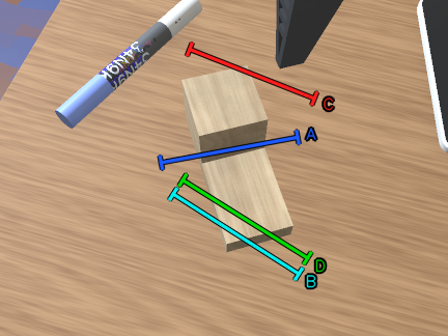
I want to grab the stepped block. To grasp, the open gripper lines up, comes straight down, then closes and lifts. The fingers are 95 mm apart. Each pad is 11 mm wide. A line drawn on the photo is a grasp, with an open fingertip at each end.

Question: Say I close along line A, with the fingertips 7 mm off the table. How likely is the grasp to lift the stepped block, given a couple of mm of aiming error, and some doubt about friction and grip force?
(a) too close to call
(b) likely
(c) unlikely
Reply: b
